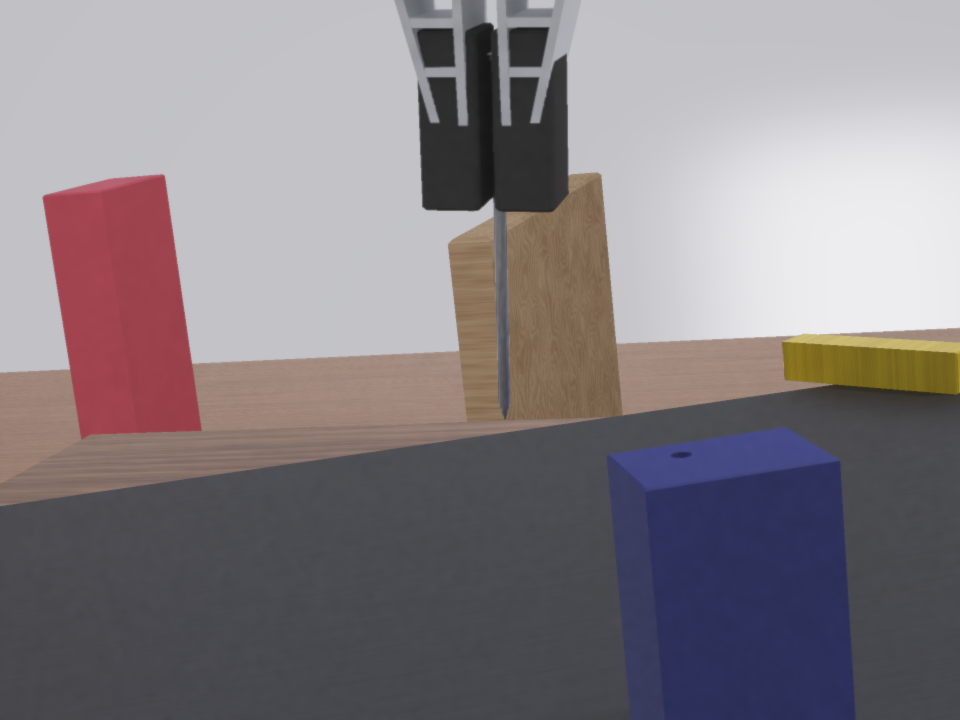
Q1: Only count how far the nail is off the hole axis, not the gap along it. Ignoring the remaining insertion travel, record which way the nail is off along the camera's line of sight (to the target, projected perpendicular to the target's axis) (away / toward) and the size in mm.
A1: Away, 20 mm
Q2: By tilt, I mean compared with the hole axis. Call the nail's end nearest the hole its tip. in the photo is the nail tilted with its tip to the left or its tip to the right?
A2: left
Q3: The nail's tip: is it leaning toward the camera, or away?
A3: away
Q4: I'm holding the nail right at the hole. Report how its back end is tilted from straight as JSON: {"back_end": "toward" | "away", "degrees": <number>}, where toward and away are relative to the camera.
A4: {"back_end": "toward", "degrees": 4.7}
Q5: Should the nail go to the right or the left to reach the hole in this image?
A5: The right
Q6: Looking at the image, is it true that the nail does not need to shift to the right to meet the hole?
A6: No
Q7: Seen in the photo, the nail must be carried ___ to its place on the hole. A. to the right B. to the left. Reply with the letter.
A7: A
